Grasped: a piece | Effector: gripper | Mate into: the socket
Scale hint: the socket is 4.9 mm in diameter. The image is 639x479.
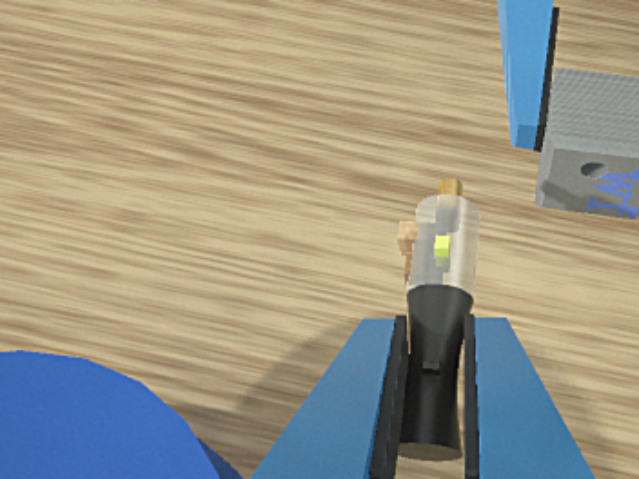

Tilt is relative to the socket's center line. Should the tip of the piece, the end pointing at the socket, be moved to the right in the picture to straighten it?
Yes
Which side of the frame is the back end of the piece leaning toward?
Right
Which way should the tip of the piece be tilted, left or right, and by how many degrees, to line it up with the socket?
Right, 4 degrees
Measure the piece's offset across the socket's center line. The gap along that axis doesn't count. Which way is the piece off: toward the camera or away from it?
Toward the camera, 4.5 mm.
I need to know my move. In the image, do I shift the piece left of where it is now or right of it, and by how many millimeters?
Right of it, 25.8 mm
